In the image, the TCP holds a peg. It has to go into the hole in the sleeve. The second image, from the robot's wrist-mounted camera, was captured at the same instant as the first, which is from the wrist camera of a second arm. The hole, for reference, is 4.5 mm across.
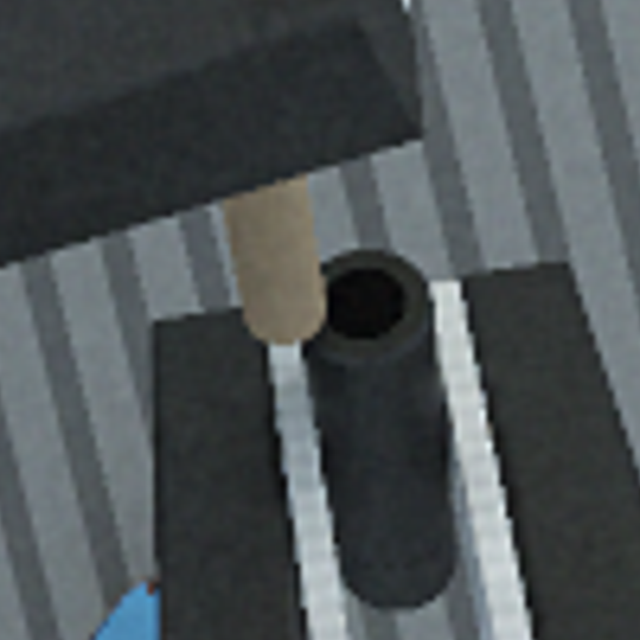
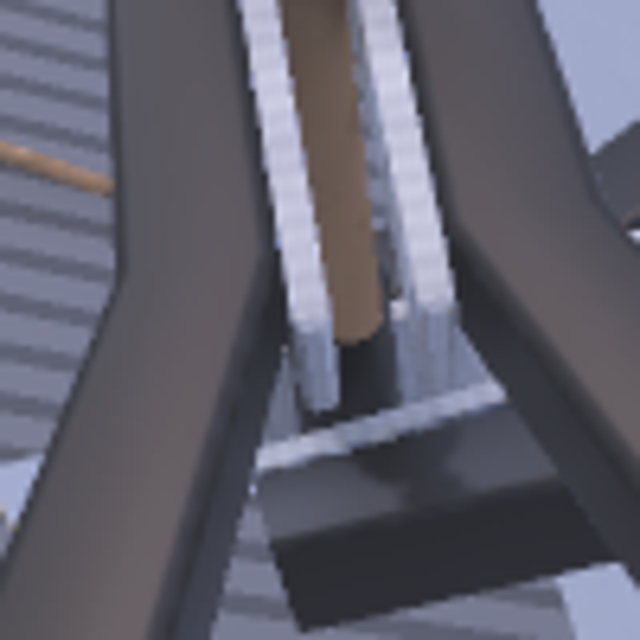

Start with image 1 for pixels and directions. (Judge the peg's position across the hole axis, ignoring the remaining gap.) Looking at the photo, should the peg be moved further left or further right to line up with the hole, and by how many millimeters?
Further right, 4 mm
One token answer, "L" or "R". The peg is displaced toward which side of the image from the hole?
L
